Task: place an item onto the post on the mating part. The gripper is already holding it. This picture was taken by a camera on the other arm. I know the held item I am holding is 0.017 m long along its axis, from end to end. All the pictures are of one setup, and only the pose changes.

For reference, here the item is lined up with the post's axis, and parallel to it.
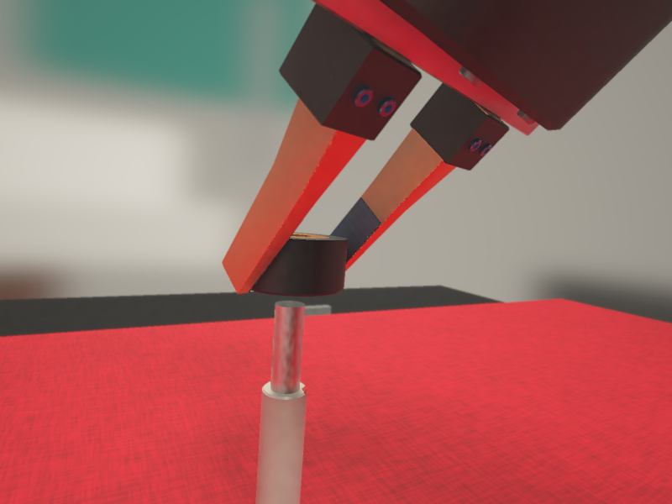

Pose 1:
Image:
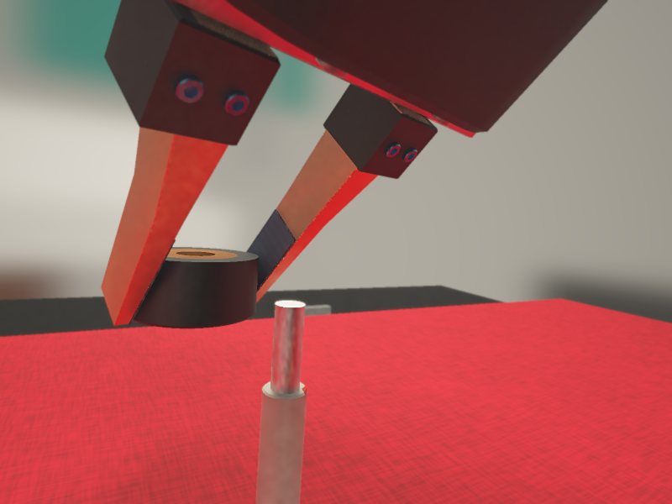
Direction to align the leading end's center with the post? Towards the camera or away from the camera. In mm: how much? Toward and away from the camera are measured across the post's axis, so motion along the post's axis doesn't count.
13 mm away

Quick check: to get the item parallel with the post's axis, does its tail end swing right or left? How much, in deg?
0°
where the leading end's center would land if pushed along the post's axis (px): x=193, y=312
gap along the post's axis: 0 mm
